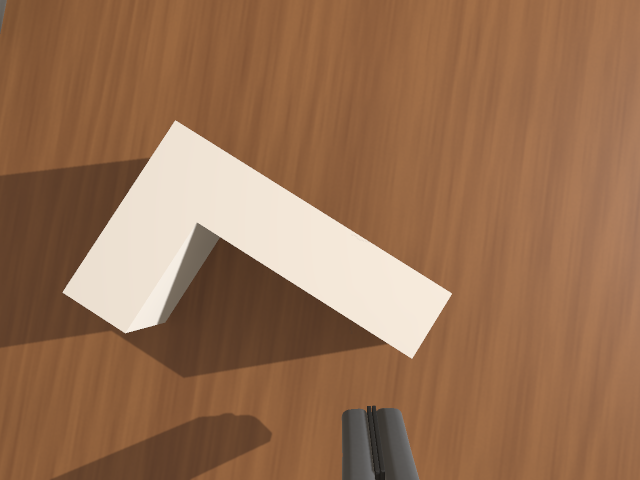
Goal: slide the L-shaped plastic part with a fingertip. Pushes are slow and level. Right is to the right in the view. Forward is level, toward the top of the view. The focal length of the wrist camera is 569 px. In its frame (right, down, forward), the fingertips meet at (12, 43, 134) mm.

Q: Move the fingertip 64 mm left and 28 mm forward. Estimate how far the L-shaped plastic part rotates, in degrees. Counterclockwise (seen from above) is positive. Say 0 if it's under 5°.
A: -19

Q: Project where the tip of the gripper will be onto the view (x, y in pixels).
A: (106, 301)

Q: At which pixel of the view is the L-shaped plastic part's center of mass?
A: (254, 247)

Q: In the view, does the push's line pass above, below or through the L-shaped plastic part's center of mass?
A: Below it

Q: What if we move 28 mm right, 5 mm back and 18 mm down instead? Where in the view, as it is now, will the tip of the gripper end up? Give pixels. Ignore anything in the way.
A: (472, 422)
